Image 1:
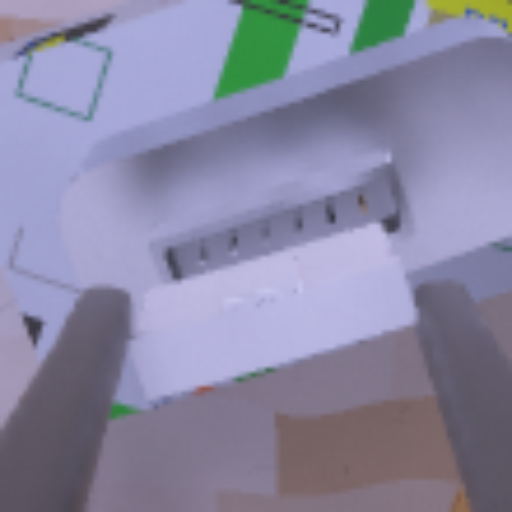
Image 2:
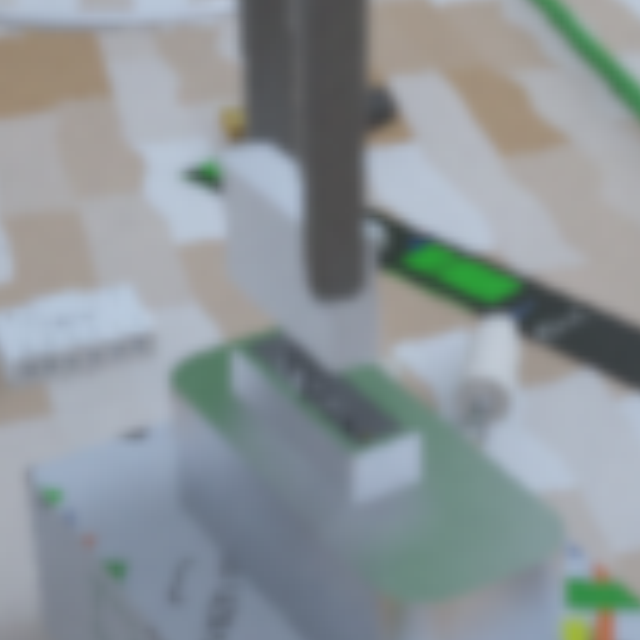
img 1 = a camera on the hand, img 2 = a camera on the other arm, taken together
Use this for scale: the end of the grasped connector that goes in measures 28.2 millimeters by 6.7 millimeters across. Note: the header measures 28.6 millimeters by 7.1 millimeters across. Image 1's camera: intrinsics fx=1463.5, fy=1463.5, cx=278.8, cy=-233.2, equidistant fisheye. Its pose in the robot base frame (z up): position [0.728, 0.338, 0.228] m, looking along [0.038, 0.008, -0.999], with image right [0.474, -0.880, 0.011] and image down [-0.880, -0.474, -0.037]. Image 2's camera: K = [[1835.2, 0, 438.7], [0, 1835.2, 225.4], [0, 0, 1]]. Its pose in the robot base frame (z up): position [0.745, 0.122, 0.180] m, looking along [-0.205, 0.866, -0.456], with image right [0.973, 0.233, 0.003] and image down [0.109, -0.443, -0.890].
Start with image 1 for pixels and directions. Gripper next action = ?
Move the grasped connector 1 mm to the right and 2 mm toward the viewer. Then slide it straight in.
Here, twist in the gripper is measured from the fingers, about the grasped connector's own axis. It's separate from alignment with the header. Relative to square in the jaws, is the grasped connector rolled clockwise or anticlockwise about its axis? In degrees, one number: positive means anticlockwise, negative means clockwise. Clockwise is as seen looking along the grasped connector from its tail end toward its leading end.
16.5
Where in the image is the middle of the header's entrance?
[282, 240]
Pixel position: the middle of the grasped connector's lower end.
[271, 281]
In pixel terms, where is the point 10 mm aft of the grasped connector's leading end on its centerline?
[272, 309]
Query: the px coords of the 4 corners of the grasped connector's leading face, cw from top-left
[146, 289], [380, 219], [397, 271], [164, 340]
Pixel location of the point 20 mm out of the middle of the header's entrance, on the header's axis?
[285, 291]
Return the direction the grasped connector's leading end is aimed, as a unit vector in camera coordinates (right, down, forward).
[-0.01, 0.04, 1.00]
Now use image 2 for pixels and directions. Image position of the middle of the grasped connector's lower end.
[300, 317]
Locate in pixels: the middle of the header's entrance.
[322, 385]
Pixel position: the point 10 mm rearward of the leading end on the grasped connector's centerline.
[297, 247]
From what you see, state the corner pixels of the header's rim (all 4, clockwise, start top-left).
[243, 345], [290, 330], [406, 429], [357, 447]
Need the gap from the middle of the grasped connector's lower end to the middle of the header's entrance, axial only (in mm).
10
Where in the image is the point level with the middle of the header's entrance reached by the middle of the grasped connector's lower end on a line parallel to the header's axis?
[302, 382]
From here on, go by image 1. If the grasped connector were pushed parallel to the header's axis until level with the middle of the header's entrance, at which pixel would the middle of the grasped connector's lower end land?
[271, 257]
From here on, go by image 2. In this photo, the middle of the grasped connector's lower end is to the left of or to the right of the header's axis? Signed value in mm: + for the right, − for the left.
-2
